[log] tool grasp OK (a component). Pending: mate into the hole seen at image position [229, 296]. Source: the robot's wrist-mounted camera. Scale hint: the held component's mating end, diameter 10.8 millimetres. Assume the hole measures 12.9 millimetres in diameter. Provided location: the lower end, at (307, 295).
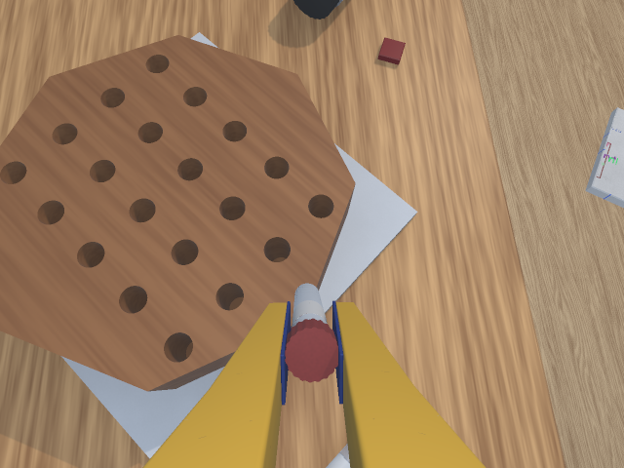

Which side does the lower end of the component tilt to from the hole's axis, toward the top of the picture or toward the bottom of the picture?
up
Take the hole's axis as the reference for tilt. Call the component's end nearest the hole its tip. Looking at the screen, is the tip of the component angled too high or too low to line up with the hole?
Too high
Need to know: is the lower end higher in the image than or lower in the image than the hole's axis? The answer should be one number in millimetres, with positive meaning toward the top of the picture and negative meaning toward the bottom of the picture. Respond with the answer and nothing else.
-1.5
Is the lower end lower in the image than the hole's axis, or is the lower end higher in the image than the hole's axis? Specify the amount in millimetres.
lower, 1.5 mm
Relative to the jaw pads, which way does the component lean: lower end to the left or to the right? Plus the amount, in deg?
left, 1°
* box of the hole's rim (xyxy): [215, 282, 243, 310]
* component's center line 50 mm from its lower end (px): (309, 321)
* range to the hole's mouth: 20.5 cm
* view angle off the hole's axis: 14°
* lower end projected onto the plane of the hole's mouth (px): (306, 300)
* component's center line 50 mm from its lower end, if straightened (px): (307, 267)
